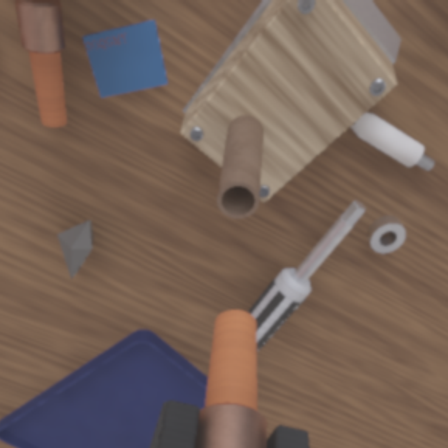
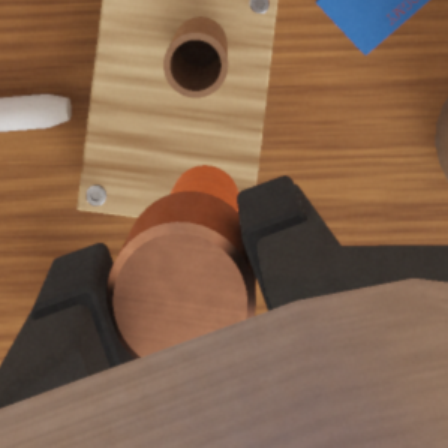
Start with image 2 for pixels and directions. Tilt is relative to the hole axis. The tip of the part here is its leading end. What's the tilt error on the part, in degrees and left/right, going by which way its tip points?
3° right
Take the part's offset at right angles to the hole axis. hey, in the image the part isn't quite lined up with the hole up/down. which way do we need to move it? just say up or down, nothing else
up
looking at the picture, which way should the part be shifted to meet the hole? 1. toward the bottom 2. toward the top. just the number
2
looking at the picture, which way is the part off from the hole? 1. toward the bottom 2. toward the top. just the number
1
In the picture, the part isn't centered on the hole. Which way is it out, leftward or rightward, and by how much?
Rightward, 3.9 mm
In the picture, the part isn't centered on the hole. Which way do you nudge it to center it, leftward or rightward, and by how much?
Leftward, 3.9 mm
